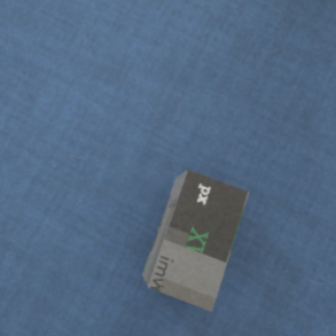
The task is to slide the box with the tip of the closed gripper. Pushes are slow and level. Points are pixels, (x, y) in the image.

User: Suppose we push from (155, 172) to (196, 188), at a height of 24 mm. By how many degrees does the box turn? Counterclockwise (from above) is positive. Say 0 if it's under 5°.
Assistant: -25
